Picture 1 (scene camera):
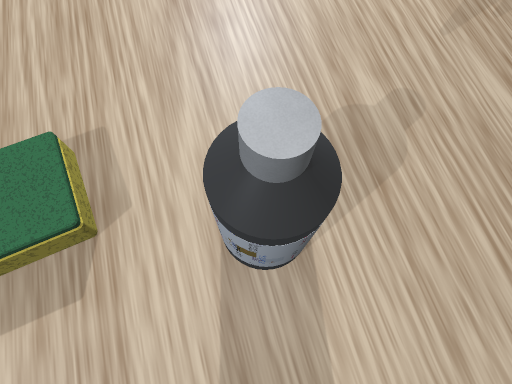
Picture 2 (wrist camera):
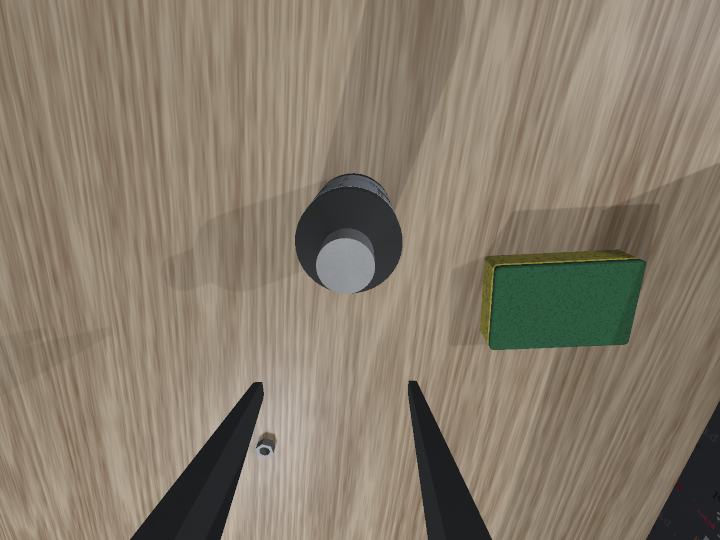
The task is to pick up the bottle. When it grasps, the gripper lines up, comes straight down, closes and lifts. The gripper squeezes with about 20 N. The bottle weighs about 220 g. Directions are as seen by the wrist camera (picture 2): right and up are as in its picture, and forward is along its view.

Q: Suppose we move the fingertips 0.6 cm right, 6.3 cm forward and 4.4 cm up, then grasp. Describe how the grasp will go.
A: It's held firmly, and lifts cleanly.
